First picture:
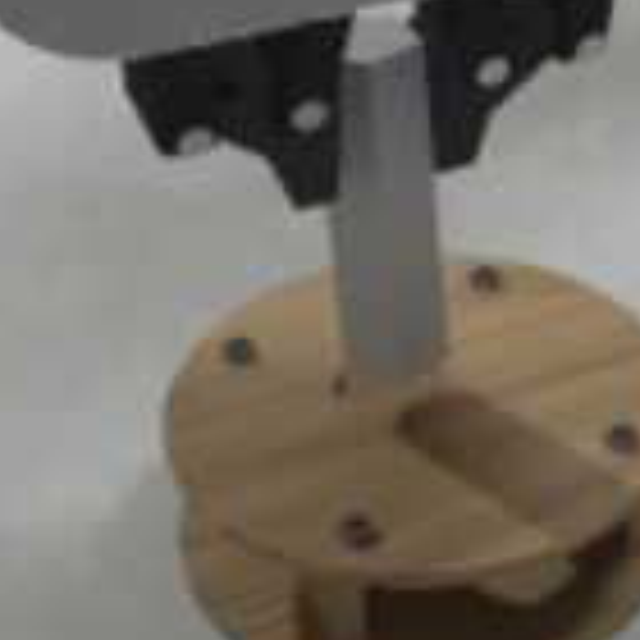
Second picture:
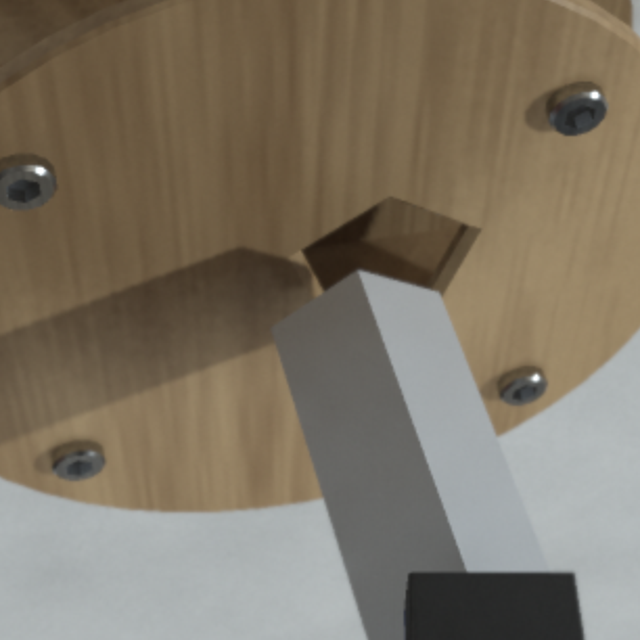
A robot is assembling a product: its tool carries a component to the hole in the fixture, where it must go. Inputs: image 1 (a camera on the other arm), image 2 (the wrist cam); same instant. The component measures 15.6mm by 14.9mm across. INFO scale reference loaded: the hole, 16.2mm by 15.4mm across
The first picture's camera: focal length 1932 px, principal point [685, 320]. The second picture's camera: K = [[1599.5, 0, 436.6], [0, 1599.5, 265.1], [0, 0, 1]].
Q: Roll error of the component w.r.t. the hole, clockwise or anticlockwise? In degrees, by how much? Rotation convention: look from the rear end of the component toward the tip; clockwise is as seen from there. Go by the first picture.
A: 0 degrees
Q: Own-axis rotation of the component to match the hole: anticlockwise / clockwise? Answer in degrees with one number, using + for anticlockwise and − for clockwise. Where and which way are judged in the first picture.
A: 0
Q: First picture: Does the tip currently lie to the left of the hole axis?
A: no
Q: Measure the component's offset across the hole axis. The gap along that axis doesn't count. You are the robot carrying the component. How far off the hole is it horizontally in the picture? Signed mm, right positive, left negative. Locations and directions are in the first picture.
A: +1.2 mm
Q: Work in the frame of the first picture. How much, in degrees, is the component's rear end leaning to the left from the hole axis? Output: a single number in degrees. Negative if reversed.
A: +2
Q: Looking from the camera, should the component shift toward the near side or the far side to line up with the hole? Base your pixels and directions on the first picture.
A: Far side
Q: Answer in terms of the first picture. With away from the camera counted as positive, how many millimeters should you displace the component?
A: 4.2 mm
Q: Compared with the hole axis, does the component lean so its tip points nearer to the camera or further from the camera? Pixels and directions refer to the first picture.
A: nearer
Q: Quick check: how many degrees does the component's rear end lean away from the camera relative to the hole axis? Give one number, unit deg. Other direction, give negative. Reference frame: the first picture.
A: +3
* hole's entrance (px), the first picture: [389, 375]
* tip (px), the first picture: [396, 355]
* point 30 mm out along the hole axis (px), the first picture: [379, 212]
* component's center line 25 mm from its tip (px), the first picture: [381, 211]
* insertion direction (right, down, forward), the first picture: [-0.04, 0.81, 0.59]
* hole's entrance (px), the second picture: [385, 263]
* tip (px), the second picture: [355, 327]
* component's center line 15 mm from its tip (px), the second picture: [403, 463]
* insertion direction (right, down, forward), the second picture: [-0.24, -0.77, 0.59]
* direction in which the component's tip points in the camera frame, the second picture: [-0.30, -0.75, 0.59]
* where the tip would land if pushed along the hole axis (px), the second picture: [339, 267]
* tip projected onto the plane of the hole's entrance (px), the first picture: [398, 391]
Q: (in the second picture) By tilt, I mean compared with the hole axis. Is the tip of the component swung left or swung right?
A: It's swung left.
